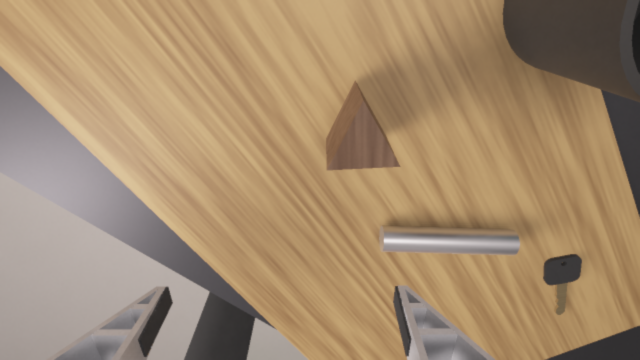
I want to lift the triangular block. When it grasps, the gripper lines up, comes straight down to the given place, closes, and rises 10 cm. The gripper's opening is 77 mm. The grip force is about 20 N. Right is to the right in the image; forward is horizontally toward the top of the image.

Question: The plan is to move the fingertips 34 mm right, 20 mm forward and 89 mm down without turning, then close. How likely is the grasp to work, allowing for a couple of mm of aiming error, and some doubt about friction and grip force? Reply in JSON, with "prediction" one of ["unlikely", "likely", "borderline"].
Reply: {"prediction": "likely"}

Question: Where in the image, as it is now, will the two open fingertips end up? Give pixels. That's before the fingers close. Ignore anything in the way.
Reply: [289, 144] and [431, 143]

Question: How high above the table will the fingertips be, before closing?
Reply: 16 mm
